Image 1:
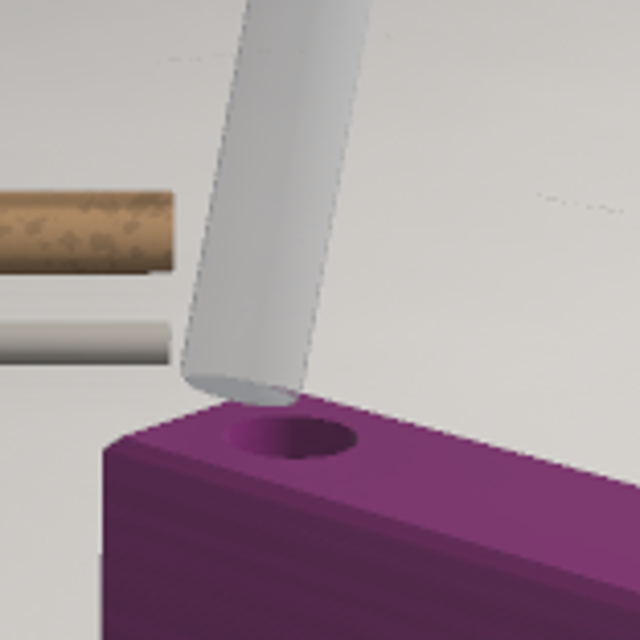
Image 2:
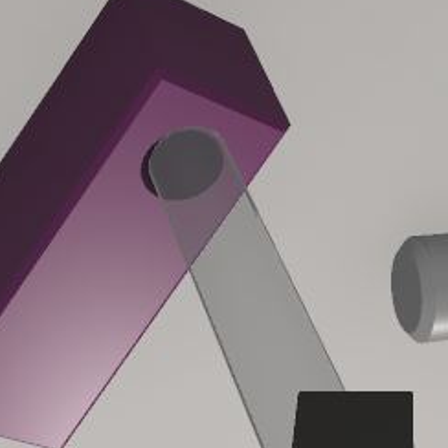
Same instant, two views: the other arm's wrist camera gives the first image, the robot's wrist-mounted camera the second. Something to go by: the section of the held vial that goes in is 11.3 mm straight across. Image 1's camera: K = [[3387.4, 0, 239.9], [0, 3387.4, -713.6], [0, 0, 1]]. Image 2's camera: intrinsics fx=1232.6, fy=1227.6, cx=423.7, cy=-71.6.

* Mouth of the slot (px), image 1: [291, 436]
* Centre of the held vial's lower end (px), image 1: [239, 390]
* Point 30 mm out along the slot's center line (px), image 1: [296, 104]
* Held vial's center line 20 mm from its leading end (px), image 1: [279, 169]
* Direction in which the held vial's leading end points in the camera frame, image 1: [-0.18, 0.98, -0.11]
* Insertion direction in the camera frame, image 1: [-0.02, 1.00, -0.02]
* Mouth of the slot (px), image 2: [182, 165]
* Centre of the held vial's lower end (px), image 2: [185, 153]
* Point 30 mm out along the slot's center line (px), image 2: [225, 296]
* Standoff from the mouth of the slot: 4.0 mm
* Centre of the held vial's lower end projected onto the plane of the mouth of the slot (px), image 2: [180, 138]
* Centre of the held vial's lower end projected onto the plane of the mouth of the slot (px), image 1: [238, 434]

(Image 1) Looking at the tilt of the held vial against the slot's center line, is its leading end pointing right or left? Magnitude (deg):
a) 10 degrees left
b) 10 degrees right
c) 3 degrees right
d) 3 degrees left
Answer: a

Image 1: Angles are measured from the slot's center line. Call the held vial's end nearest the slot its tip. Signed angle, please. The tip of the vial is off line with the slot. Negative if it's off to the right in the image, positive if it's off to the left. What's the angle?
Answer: 10°

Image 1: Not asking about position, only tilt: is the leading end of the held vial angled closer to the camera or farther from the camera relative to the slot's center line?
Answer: Closer

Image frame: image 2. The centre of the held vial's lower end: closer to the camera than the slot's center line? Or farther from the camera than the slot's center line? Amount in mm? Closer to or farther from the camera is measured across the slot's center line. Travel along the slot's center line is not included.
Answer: 4.7 mm closer

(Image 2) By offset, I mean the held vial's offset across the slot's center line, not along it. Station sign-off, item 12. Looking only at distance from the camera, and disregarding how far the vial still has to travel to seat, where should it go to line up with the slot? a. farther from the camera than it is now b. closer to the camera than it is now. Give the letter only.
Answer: a
